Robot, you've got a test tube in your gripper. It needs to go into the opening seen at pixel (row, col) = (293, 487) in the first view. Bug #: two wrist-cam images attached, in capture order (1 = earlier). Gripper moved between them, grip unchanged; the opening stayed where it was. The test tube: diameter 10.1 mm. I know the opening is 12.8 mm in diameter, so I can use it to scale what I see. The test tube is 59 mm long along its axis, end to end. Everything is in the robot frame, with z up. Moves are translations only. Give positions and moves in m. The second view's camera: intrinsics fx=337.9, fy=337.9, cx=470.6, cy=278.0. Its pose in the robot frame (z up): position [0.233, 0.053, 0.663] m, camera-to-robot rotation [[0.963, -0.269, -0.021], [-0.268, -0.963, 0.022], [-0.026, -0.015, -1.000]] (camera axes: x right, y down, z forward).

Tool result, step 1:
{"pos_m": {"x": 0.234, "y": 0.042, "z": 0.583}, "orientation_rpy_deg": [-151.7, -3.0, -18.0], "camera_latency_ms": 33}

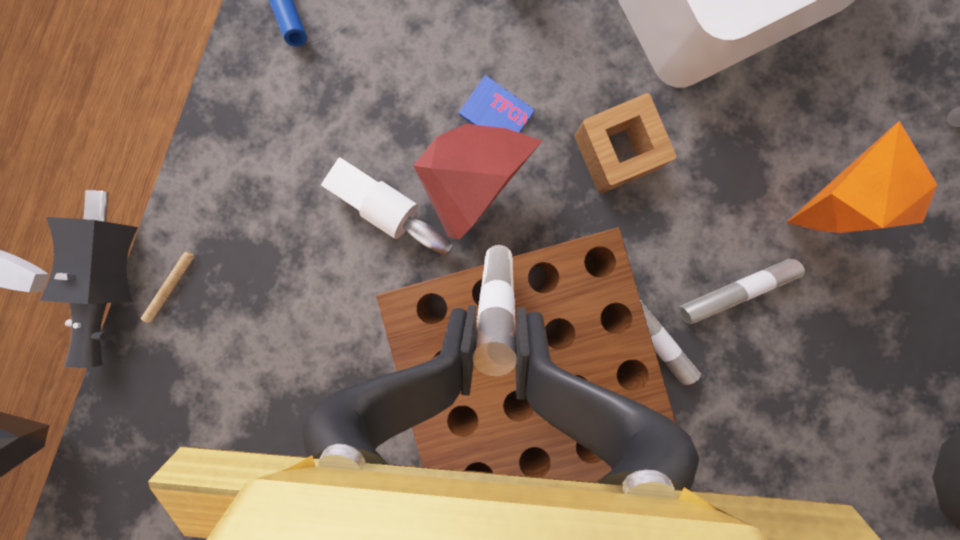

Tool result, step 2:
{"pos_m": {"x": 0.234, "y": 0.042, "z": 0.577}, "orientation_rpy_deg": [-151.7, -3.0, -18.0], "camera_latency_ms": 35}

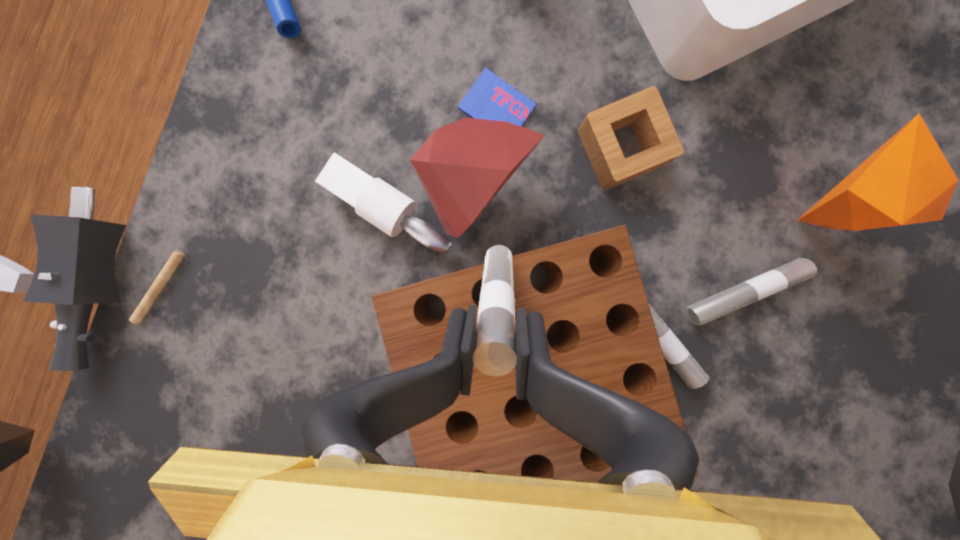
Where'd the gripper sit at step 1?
{"x": 0.234, "y": 0.042, "z": 0.583}
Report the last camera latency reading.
35 ms
